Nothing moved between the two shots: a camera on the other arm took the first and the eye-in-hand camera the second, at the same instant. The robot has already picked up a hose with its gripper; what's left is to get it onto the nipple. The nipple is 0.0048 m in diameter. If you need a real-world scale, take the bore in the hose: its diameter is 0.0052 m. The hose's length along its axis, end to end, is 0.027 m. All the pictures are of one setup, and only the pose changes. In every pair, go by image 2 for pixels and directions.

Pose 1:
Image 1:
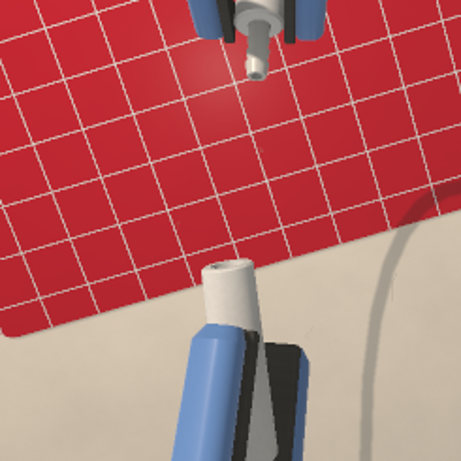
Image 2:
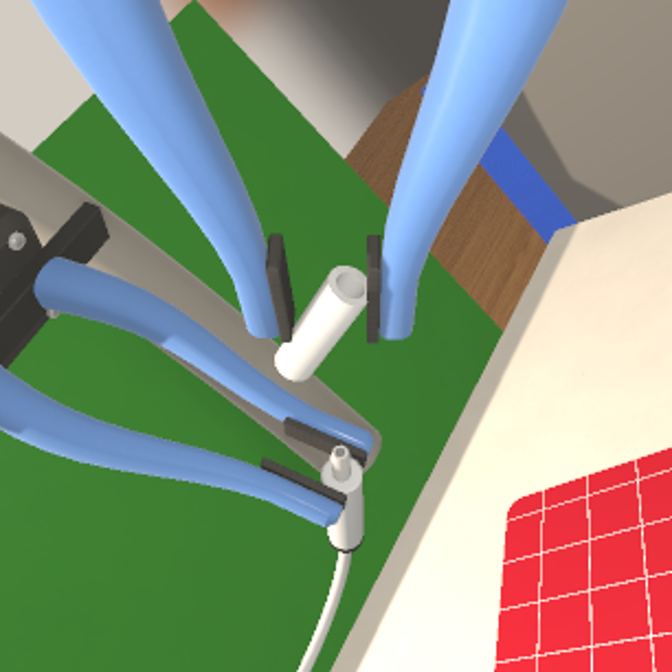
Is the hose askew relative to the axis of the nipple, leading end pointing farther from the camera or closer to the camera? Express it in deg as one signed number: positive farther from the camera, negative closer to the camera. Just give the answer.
5
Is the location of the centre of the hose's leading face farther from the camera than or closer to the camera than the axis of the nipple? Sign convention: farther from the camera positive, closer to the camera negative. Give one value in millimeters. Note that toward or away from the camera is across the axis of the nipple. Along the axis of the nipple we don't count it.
1.9
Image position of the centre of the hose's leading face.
(293, 363)
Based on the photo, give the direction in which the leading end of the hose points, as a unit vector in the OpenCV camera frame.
[-0.40, 0.49, 0.77]

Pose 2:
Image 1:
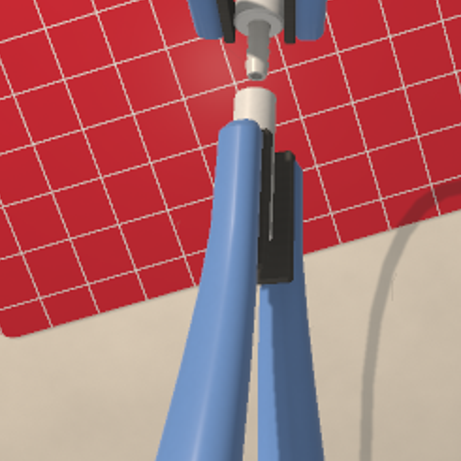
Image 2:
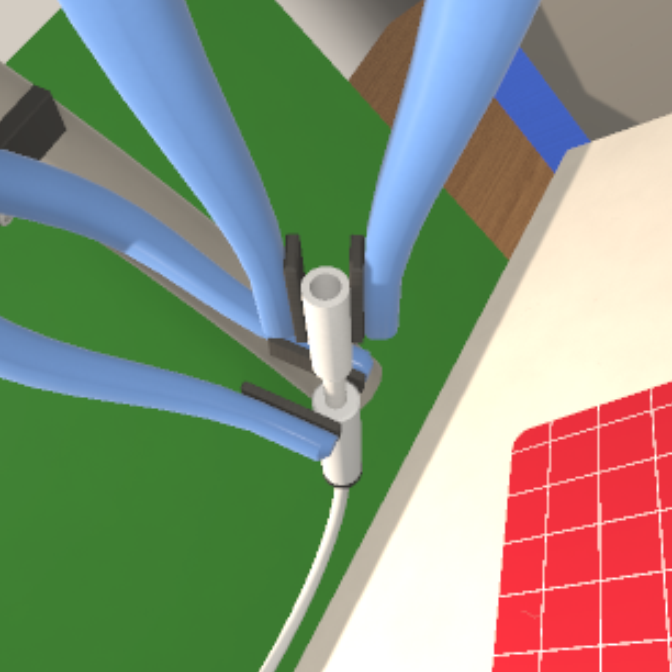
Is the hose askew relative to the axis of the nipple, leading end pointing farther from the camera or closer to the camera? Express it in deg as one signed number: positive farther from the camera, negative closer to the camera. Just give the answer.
0
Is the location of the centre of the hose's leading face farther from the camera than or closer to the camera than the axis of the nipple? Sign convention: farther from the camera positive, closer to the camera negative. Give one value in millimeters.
0.0
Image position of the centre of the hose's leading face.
(332, 363)
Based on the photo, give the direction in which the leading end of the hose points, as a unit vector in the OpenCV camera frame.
[0.03, 0.47, 0.88]

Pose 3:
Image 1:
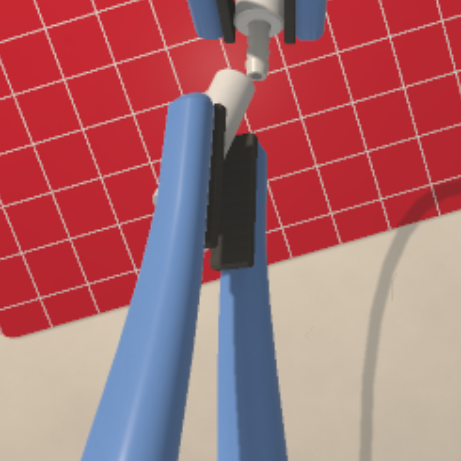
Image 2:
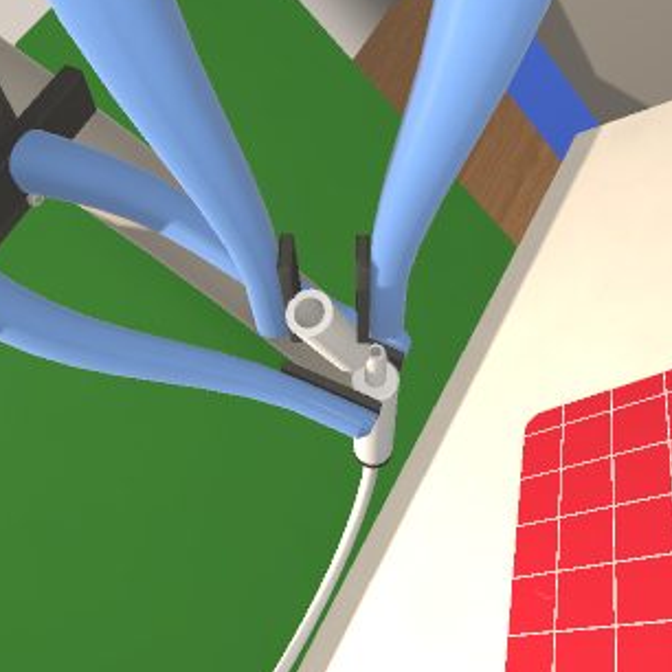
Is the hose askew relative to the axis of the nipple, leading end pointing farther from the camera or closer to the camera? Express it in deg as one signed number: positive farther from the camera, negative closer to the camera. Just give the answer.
13
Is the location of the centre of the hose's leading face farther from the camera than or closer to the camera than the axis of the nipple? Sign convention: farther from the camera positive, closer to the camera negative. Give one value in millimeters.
-1.7
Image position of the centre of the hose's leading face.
(351, 352)
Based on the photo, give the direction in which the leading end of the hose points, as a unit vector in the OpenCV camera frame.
[0.26, 0.23, 0.94]

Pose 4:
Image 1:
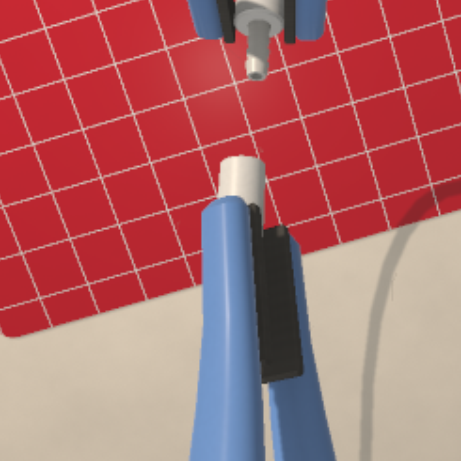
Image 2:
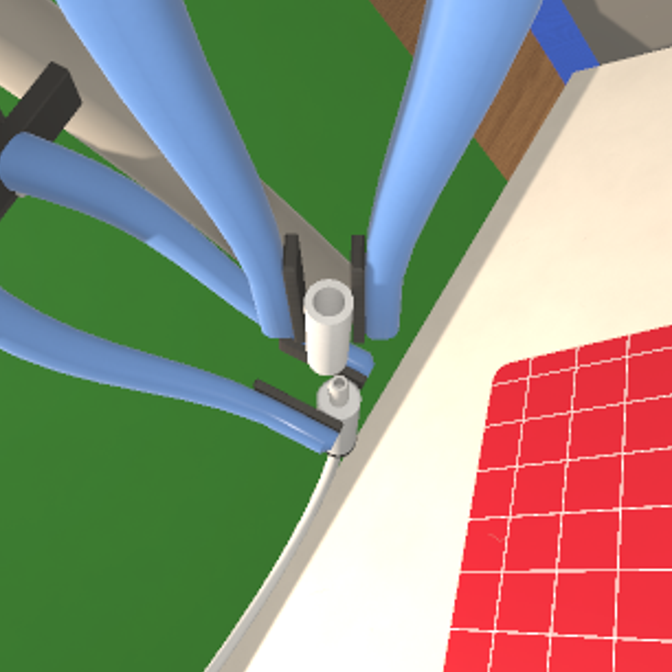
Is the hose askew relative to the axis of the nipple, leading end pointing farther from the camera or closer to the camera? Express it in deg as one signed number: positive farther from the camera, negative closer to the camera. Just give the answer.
0
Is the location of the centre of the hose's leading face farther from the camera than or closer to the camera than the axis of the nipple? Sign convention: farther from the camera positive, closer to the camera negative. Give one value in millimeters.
-0.4
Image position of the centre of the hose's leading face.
(327, 357)
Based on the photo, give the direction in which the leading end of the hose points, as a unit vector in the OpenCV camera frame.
[-0.03, 0.33, 0.94]

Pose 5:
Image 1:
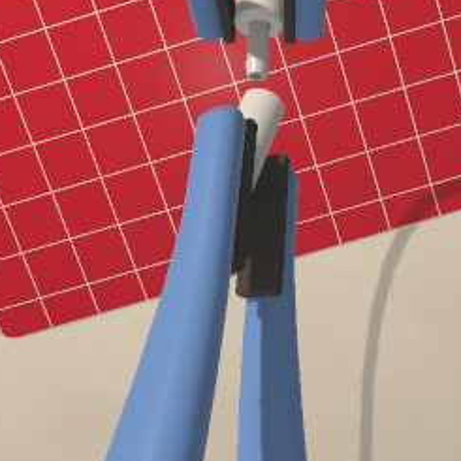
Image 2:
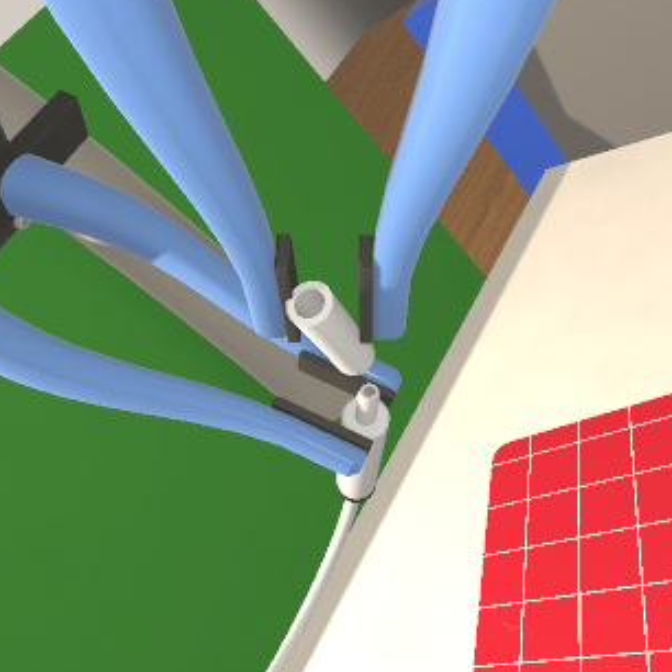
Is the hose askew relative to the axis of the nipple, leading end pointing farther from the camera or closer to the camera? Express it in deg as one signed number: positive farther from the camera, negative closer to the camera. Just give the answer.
11
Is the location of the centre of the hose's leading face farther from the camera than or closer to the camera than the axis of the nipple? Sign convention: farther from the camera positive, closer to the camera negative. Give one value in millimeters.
3.3
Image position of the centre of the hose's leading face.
(355, 356)
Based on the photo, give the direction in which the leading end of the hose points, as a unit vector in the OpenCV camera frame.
[0.29, 0.32, 0.90]
